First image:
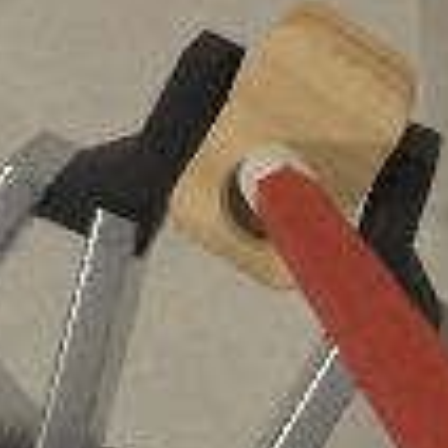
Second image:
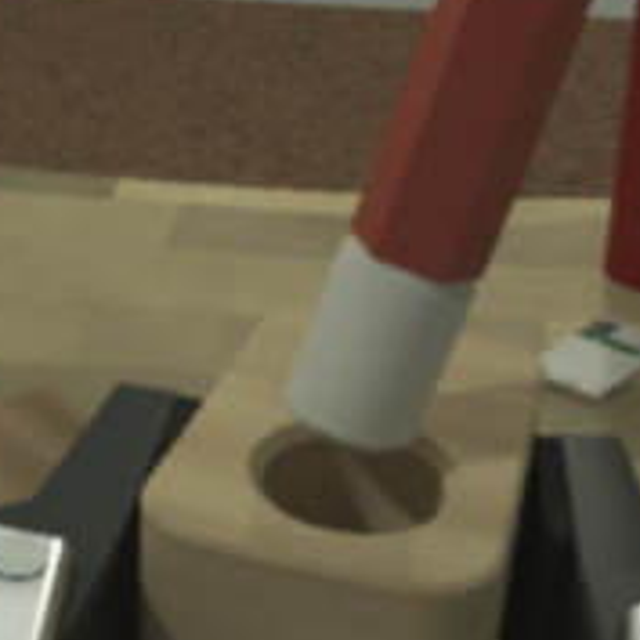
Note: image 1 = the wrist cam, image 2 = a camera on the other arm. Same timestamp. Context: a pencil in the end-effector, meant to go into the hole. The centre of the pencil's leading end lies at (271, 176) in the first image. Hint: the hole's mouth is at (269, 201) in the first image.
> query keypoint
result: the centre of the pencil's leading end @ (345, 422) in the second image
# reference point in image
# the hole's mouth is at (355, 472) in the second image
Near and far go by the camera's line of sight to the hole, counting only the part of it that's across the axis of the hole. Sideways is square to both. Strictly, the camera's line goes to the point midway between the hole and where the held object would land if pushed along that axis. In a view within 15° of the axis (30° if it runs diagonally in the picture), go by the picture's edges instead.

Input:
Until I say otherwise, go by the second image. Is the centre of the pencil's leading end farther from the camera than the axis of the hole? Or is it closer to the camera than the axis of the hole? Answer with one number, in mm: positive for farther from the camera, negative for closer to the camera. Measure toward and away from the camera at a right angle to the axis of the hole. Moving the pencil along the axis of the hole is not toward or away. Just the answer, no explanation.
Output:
4.2
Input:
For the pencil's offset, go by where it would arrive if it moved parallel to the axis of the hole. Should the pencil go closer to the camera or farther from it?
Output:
Closer
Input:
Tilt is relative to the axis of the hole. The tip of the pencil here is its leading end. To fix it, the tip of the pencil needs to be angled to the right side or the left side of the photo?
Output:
It needs to be angled to the right side.
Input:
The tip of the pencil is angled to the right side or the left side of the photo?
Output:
It is angled to the left side.
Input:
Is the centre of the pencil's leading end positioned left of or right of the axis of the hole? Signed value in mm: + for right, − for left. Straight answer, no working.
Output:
-1.1
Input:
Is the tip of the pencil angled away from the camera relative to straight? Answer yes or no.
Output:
no
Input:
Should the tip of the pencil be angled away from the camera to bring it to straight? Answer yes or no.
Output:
yes
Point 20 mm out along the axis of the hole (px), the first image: (252, 236)
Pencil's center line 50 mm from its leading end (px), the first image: (332, 265)
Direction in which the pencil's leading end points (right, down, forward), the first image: [-0.27, -0.32, 0.91]
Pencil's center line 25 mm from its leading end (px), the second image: (469, 115)
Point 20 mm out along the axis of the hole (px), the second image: (383, 221)
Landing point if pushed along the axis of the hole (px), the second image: (344, 439)
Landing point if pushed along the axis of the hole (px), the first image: (272, 173)
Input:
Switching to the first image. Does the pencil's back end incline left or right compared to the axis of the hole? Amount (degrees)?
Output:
Right, 13.7 degrees
